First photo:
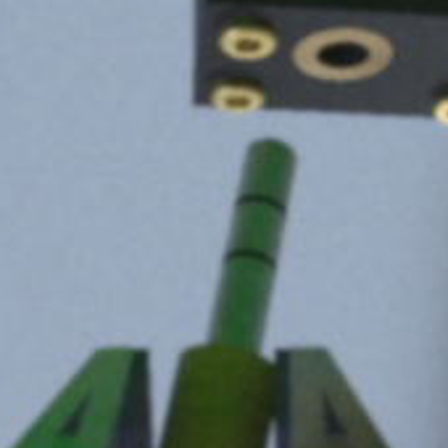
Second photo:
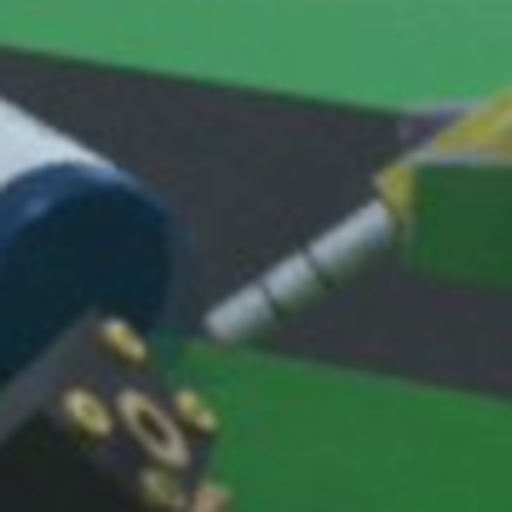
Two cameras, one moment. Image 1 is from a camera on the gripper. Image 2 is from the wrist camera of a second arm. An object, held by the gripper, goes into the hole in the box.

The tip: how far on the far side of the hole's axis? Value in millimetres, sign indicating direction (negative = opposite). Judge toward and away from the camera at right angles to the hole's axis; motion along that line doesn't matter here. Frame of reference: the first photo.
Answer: 0.7

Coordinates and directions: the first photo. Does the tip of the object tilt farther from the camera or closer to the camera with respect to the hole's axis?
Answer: Farther

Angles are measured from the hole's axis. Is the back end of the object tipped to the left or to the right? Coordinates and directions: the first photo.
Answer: left

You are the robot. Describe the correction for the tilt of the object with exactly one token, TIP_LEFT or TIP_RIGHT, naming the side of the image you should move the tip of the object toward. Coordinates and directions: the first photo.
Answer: TIP_LEFT

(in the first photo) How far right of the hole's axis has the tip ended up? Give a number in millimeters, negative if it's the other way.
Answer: -8.7

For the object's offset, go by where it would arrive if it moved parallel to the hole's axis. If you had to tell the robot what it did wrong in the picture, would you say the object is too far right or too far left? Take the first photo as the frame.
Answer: I'd say it's too far left.
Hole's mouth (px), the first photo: (342, 55)
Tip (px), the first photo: (272, 148)
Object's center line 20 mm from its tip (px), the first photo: (244, 290)
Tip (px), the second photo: (215, 339)
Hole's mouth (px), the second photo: (153, 428)
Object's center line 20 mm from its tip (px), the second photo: (336, 256)
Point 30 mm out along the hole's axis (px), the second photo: (315, 284)
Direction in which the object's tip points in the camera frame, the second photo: [-0.83, 0.56, 0.02]
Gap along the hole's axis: 12.2 mm
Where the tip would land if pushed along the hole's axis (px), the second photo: (151, 395)
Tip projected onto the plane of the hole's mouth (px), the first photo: (272, 59)
